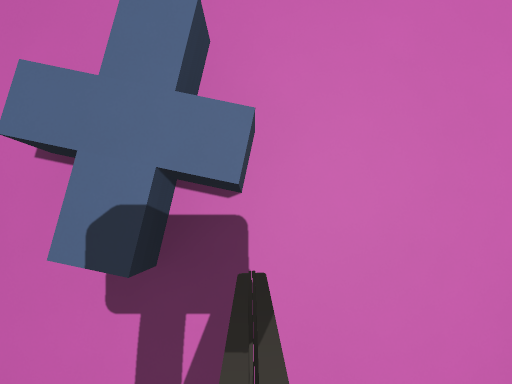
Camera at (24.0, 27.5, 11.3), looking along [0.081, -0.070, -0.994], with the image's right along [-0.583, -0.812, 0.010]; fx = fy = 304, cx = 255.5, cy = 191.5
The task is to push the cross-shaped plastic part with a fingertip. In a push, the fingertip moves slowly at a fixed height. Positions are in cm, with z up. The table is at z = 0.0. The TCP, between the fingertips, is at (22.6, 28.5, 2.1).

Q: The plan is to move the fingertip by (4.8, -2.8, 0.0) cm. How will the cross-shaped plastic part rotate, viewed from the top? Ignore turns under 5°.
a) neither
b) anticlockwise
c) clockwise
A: b
